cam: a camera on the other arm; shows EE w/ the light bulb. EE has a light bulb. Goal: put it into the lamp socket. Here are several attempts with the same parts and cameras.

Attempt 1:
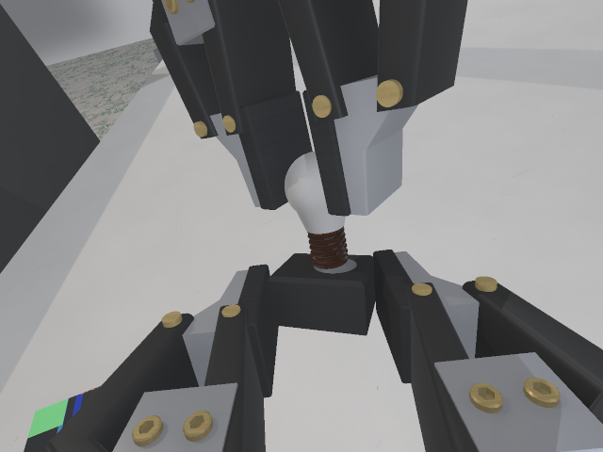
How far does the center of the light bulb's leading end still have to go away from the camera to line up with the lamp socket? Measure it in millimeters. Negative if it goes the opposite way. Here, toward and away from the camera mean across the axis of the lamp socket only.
-1.7
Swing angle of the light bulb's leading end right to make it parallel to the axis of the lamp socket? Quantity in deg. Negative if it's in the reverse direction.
-5
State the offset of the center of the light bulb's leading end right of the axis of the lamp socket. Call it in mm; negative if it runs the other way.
-1.4

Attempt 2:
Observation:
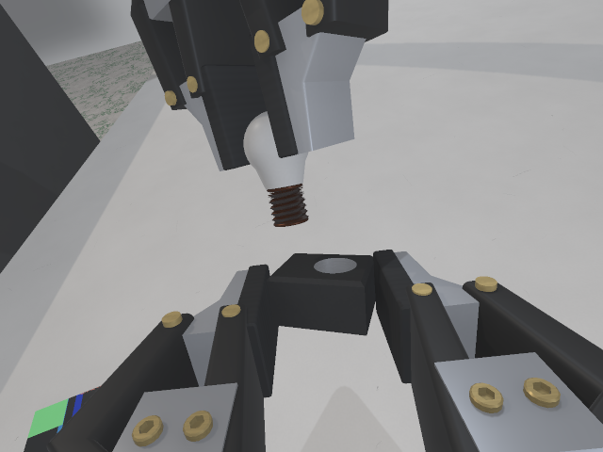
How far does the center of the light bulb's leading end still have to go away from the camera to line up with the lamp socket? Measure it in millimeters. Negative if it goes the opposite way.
-4.7
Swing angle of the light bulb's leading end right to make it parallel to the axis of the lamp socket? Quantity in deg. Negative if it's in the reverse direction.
-5
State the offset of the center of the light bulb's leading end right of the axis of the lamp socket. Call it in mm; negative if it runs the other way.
-12.8

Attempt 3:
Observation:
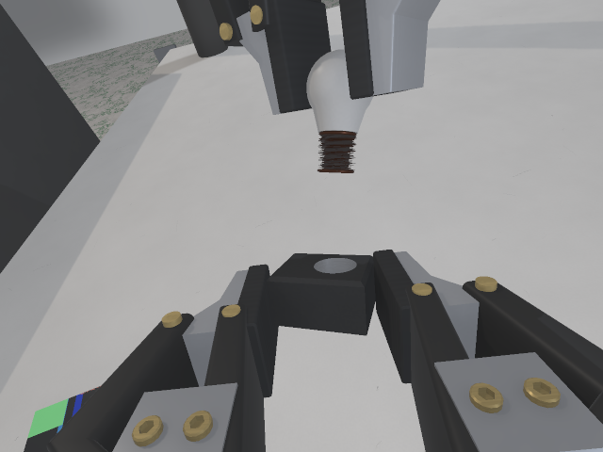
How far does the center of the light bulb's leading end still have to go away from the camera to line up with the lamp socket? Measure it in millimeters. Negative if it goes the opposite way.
-5.5
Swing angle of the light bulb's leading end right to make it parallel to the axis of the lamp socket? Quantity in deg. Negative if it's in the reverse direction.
7
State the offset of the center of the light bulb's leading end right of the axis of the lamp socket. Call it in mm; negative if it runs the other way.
2.0

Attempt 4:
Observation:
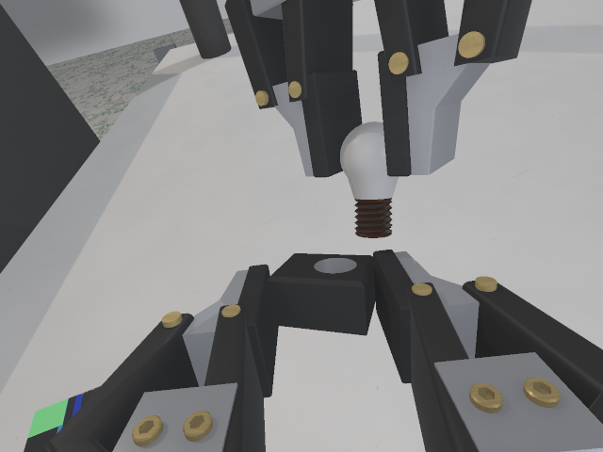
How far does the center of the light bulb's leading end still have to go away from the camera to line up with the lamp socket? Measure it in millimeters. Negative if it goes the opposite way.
-6.5
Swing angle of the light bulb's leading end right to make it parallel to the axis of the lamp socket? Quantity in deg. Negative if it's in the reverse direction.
2
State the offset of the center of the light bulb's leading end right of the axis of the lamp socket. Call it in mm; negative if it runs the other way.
12.6

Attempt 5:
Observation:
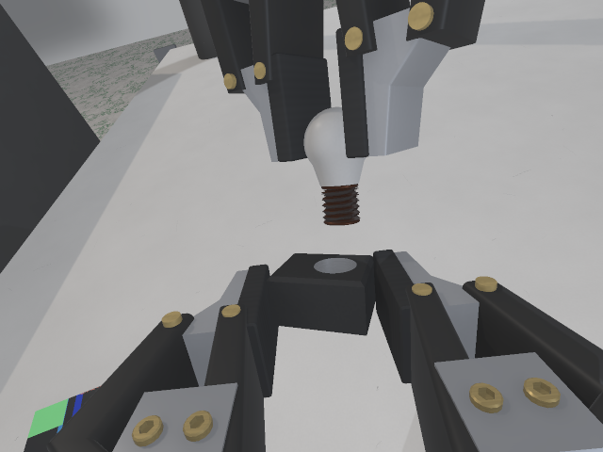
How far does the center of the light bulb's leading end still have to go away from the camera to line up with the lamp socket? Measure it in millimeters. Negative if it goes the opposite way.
-4.1
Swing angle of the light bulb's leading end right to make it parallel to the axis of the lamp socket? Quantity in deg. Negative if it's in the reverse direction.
0
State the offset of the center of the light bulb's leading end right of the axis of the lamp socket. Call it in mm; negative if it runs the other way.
2.9

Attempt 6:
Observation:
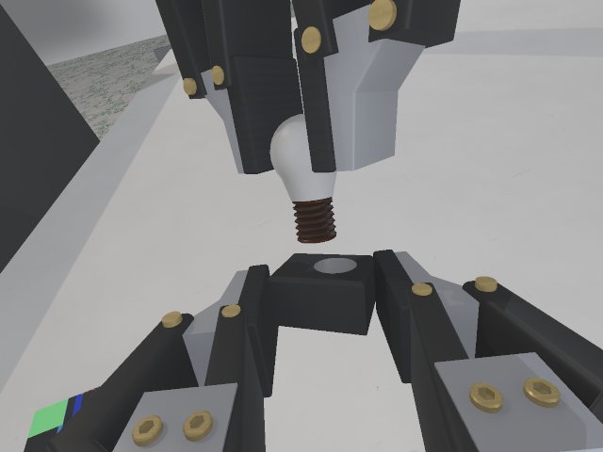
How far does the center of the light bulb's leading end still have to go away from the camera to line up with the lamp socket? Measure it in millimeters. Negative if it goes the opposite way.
5.5
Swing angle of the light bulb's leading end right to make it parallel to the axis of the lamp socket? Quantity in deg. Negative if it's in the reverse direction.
-2
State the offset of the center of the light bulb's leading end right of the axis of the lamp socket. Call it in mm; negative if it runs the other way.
-4.9

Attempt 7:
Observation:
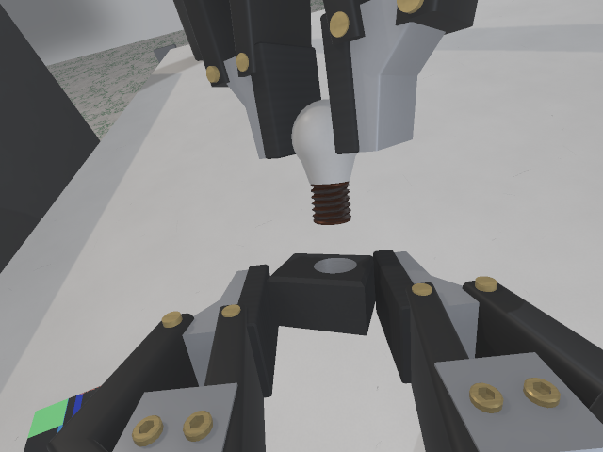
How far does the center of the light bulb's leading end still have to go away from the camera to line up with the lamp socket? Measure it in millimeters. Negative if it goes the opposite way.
0.0
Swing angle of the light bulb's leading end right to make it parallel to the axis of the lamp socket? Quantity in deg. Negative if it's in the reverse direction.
0
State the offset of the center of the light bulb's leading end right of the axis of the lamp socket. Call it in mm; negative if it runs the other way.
0.0

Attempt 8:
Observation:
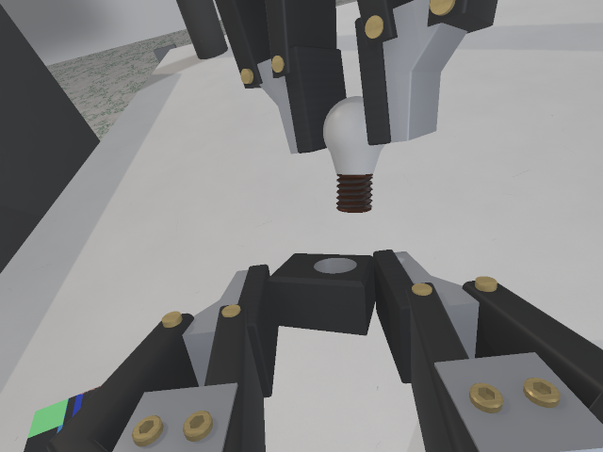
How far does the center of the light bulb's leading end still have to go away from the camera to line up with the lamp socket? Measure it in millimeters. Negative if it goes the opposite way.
-9.6
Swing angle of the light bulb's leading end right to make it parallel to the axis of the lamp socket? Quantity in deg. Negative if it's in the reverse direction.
4
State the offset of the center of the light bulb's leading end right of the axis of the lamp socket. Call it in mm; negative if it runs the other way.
7.1
